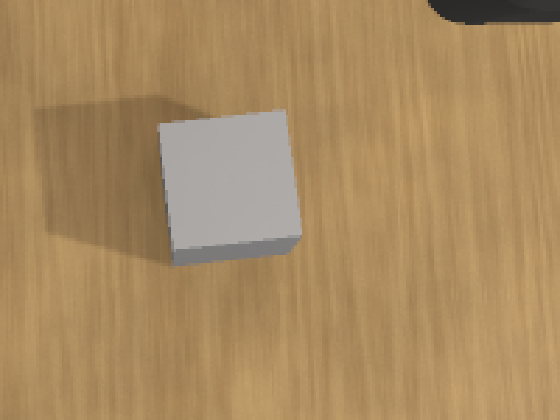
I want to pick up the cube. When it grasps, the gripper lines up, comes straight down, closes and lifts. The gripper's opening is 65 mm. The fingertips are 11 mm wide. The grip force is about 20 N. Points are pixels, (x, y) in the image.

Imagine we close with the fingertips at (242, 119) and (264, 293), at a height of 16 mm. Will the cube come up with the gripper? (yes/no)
yes
